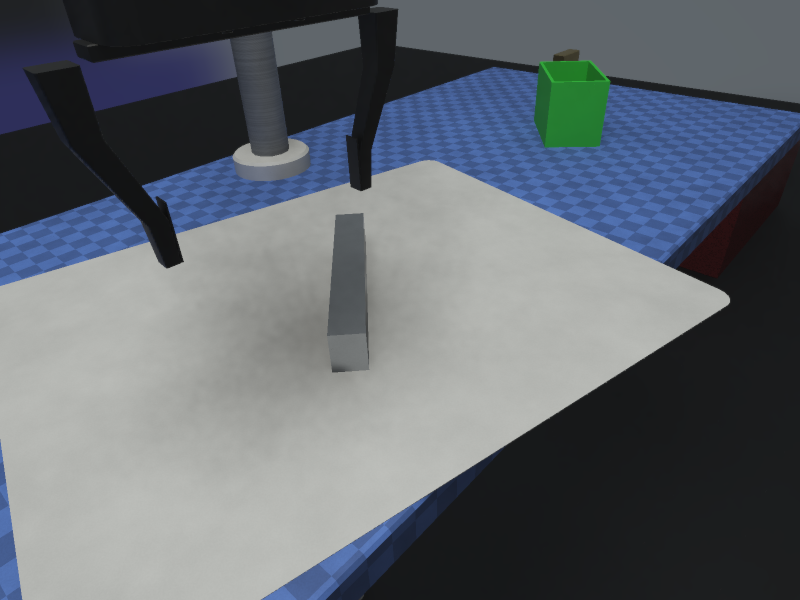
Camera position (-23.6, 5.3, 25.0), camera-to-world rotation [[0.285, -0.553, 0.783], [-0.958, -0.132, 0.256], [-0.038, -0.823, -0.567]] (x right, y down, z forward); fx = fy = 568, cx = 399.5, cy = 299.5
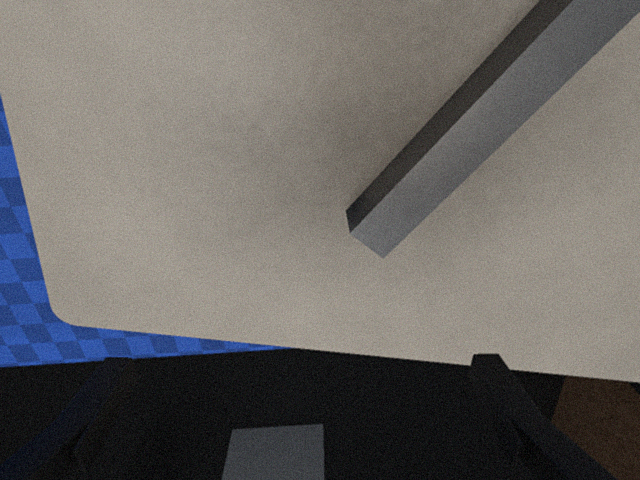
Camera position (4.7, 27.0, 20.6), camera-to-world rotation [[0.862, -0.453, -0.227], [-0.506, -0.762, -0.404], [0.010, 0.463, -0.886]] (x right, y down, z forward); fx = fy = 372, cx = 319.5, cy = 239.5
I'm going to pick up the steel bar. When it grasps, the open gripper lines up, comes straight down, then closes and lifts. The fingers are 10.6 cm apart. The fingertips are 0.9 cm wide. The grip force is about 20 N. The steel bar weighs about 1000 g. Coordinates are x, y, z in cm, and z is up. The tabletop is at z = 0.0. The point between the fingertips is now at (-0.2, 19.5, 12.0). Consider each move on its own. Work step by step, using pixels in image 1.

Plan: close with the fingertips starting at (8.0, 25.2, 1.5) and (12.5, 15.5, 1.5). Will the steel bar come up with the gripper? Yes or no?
Open fingertips: (280, 289) and (417, 275)
Their height above the table: 1.5 cm
Way in: clear.
The fingers overlap it by 1.6 cm from their tips.
Width at the pads: 2.4 cm
Once gripped, the pads press on it about 5° from head-on.
Weight: about 1000 g
Center of mass: (350, 281), 0.1 cm horizontally from the middle of where it's gripped
The pads can hold that.
Answer: Yes

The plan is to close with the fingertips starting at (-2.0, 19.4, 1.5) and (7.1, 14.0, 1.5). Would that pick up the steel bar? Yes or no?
Open fingertips: (292, 392) and (418, 317)
Their height above the table: 1.5 cm
Way in: clear.
The fingers overlap it by 1.6 cm from their tips.
They meet a corner or a slope.
That's too steep for friction to hold.
Answer: No

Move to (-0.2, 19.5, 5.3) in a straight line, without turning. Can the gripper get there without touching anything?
Path of the gripper's tip: (276, 220) to (294, 324)
Height above the table: 12.0 cm to 5.3 cm
Nothing is in the way.
Answer: Yes.

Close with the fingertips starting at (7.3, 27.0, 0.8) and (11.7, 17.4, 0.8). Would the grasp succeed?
Open fingertips: (255, 299) and (393, 284)
Their height above the table: 0.8 cm
Way in: clear.
The fingers overlap it by 2.3 cm from their tips.
Width at the pads: 2.4 cm
Once gripped, the pads press on it head-on.
Weight: about 1000 g
Center of mass: (350, 281), 0.0 cm horizontally from the middle of where it's gripped
The pads can hold that.
Answer: Yes.

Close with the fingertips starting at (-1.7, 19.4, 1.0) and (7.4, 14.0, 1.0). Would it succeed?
Open fingertips: (296, 395) and (420, 320)
Their height above the table: 1.0 cm
Way in: clear.
The fingers overlap it by 2.1 cm from their tips.
They meet a corner or a slope.
That's too steep for friction to hold.
Answer: No.

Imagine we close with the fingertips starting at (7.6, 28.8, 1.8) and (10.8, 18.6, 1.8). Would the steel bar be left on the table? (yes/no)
Open fingertips: (235, 283) and (373, 278)
Their height above the table: 1.8 cm
Way in: clear.
The fingers overlap it by 1.3 cm from their tips.
Width at the pads: 2.4 cm
Once gripped, the pads press on it head-on.
Weight: about 1000 g
Center of mass: (350, 281), 0.1 cm horizontally from the middle of where it's gripped
The pads can hold that.
Answer: no
